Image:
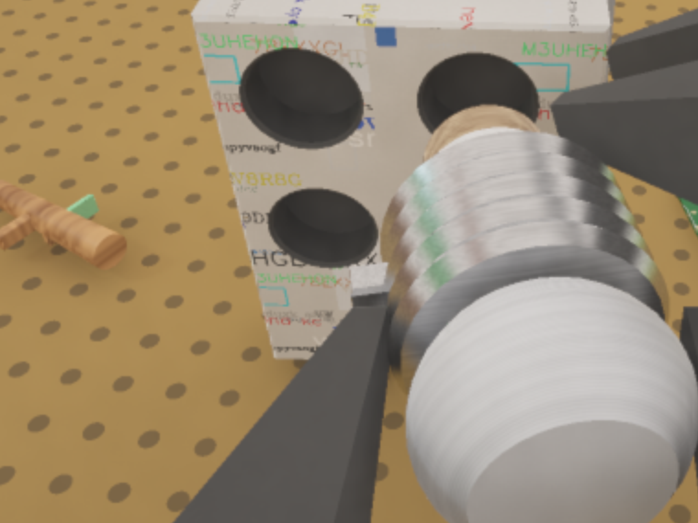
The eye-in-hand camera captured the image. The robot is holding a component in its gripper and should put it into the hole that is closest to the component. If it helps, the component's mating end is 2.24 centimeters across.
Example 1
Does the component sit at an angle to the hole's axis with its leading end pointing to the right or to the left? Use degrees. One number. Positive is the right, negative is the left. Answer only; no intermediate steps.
-11

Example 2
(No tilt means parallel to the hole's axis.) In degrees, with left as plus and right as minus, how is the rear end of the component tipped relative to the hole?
-11°

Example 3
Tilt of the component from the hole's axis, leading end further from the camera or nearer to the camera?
Further

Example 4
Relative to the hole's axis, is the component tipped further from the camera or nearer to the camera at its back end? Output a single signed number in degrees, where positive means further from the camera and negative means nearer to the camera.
-6

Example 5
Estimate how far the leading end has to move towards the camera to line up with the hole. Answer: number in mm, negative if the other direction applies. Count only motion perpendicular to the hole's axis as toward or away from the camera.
-2.7

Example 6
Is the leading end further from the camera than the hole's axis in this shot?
No

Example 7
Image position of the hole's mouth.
x=478, y=105

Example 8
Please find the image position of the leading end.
x=484, y=156

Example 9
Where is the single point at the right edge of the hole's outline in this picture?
x=534, y=109

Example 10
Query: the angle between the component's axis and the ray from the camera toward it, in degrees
34

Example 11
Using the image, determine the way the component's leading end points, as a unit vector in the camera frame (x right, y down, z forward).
[-0.19, -0.54, 0.82]

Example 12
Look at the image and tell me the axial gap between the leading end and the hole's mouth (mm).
19.9

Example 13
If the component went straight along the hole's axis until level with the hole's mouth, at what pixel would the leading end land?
x=488, y=94

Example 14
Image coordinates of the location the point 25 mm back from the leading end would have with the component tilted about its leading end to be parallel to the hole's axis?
x=476, y=252

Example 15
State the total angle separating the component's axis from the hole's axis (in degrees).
12
